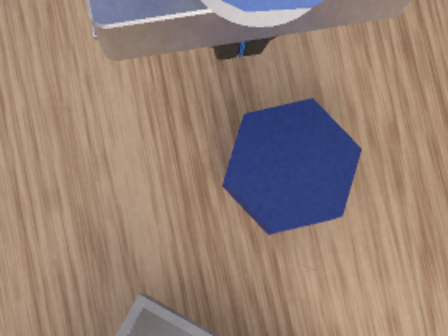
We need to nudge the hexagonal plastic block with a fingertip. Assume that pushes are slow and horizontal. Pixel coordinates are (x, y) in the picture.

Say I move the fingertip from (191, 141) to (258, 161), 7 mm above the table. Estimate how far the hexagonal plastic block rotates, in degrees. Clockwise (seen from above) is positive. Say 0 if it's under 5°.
0
